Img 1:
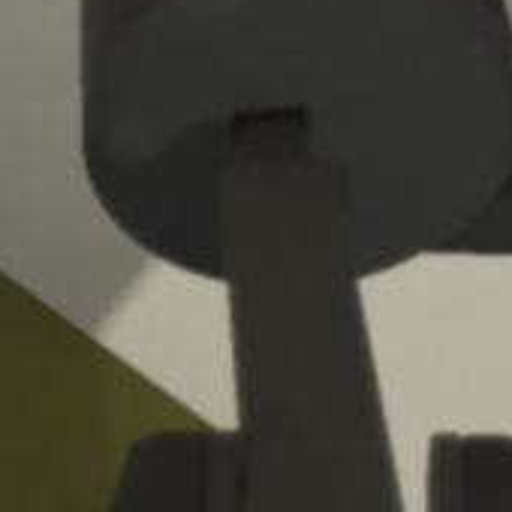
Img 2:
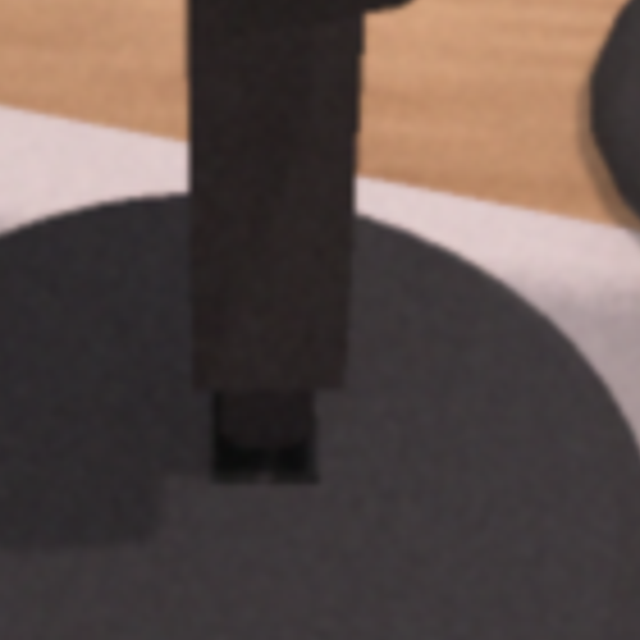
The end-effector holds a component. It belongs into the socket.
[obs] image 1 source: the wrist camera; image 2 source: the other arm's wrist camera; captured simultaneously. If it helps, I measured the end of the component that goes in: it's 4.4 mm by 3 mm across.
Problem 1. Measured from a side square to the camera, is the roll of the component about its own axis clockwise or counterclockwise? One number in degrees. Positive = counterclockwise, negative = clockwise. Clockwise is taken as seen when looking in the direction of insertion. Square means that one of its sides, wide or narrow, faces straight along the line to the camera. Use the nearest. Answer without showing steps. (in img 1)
-5

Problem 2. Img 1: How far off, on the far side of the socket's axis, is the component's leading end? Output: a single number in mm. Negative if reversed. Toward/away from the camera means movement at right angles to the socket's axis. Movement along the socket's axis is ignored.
0
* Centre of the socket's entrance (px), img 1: [270, 129]
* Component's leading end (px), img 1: [268, 130]
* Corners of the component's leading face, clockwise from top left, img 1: [249, 122], [288, 119], [288, 138], [249, 141]
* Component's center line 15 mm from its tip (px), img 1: [293, 306]
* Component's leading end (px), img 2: [264, 417]
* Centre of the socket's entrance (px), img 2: [262, 423]
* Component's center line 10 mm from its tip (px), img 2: [268, 206]
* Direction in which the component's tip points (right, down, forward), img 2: [0.00, 0.83, 0.56]
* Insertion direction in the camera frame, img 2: [0.00, 0.83, 0.56]
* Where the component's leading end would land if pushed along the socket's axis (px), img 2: [264, 420]
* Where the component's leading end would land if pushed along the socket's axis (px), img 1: [268, 128]

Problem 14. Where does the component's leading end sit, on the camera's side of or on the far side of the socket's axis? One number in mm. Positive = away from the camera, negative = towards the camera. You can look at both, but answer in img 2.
0

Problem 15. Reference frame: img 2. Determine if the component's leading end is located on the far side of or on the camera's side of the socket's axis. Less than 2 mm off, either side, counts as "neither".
neither
